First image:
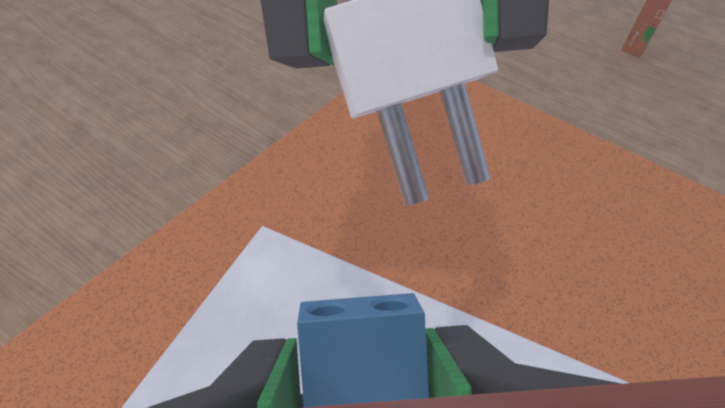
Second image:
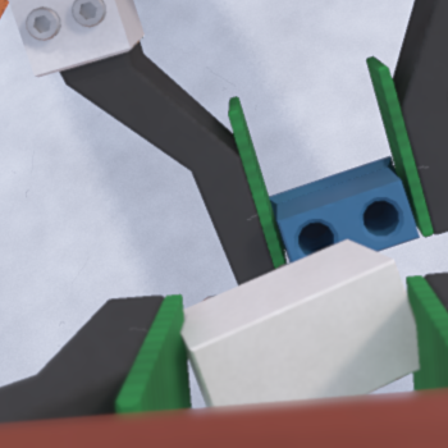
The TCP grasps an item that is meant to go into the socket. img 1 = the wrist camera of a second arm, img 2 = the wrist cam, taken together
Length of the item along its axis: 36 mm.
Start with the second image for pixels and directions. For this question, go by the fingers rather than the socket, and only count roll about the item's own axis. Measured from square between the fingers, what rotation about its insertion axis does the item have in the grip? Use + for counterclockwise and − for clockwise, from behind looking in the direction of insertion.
16°
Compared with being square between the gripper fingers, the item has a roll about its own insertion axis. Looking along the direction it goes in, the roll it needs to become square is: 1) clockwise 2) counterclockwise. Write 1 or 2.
1
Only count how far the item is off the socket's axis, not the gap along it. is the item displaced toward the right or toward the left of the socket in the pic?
toward the left
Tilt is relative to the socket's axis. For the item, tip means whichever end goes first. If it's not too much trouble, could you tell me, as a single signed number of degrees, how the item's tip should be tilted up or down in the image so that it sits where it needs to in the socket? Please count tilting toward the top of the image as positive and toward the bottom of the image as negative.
+4°
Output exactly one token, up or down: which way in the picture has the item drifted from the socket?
down
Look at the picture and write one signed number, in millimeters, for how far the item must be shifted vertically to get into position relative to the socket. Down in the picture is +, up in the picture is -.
-5.9 mm
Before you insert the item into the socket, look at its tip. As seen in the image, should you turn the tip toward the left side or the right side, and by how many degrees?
The right side, 13 degrees
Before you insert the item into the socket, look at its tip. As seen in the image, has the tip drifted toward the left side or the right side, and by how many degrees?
The left side, 13 degrees
